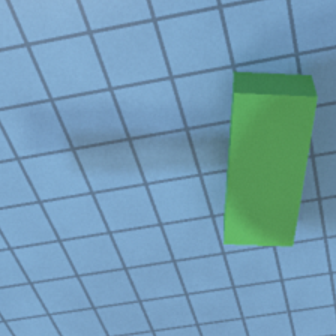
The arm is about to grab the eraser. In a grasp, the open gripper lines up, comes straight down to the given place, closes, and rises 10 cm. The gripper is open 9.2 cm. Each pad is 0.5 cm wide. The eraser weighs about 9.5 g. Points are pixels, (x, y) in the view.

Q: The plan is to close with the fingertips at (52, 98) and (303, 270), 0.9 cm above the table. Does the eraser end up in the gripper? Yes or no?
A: No
